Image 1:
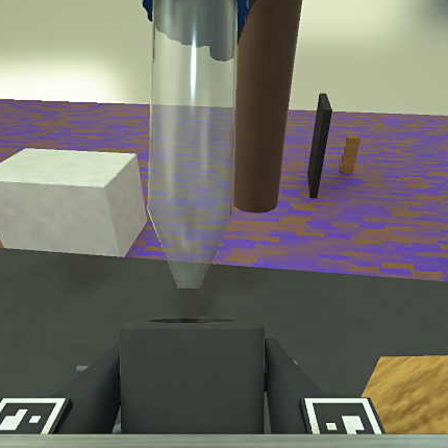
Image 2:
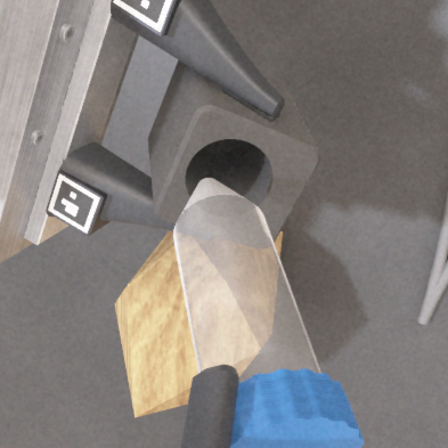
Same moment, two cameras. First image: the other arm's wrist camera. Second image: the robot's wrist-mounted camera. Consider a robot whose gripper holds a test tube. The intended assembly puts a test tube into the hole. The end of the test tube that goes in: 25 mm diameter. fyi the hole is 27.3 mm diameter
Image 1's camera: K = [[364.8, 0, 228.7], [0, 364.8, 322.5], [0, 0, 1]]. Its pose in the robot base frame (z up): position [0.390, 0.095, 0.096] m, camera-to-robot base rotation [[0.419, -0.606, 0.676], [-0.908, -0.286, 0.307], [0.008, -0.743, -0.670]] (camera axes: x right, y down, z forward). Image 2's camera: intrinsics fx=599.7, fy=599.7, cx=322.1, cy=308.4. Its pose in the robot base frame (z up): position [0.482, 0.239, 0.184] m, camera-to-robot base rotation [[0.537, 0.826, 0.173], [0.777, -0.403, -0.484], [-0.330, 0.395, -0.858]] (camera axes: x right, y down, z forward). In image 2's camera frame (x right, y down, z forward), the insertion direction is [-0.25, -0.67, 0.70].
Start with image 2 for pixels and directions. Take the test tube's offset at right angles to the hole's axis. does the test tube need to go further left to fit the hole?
no
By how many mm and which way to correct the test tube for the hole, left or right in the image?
6.8 mm right
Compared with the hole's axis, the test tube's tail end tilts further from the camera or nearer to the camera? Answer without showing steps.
Further
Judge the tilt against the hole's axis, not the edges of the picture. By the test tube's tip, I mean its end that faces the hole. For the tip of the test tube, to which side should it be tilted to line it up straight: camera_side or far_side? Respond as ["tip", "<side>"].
["tip", "far_side"]
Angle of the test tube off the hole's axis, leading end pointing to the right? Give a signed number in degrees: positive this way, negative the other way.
-2
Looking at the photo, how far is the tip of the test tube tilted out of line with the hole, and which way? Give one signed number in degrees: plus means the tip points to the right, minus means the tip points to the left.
-2°
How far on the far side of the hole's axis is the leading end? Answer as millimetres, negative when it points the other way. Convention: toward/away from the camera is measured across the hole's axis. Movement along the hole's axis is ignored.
-5.1
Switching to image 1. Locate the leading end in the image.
(188,289)
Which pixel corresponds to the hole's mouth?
(192,320)
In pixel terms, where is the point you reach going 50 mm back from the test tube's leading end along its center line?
(192,120)
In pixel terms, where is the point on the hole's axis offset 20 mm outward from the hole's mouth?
(191,258)
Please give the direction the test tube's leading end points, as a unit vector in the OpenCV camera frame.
[-0.03, 1.00, 0.01]
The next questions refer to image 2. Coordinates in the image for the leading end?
(208,186)
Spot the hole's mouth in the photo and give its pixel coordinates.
(229,179)
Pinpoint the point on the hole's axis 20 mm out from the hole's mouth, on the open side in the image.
(239,215)
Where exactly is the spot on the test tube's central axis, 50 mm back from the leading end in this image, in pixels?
(240,305)
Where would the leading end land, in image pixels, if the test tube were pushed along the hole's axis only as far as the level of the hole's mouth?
(204,170)
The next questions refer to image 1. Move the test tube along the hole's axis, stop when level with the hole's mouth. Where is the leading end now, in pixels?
(188,321)
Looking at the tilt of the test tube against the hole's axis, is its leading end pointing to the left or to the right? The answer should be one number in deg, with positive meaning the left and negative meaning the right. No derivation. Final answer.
2
